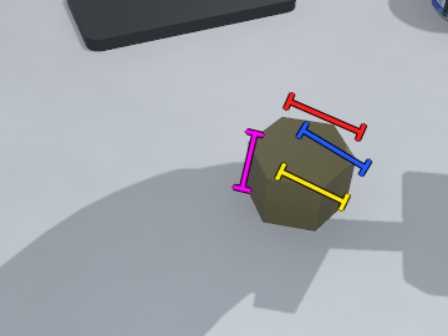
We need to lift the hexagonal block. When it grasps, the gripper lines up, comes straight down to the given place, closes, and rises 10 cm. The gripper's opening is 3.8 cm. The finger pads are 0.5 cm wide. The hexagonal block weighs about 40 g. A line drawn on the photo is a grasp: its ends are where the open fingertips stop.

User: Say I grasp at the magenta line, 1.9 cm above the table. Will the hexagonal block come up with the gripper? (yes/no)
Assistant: no
